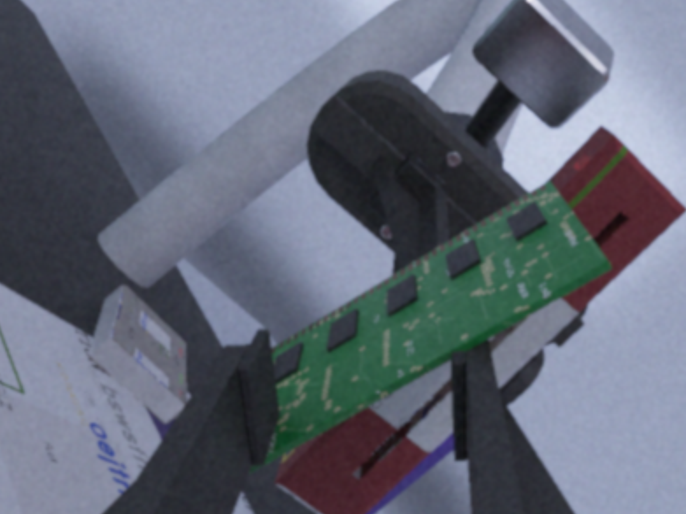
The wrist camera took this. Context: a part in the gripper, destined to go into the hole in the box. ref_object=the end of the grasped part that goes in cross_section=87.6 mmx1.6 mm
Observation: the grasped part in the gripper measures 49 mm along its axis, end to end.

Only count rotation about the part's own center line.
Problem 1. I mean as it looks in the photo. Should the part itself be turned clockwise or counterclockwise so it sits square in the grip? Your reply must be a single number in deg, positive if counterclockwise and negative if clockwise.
-30

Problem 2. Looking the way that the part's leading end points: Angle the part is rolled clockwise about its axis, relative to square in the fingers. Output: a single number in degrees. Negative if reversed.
-30

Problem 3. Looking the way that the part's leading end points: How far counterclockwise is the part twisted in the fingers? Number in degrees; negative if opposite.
30

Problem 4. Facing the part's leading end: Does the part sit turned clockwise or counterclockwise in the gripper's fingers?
Clockwise
